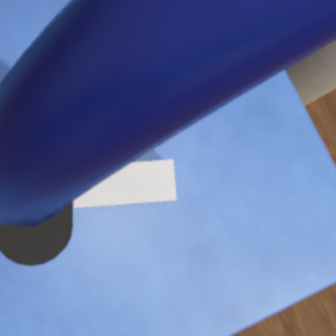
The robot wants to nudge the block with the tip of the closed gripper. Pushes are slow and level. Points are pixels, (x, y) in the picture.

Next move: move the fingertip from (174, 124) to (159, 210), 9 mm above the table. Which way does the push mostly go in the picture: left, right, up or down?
down

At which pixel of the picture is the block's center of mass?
(120, 185)

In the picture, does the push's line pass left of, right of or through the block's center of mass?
Right of it

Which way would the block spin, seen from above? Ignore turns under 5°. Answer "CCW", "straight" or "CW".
CW
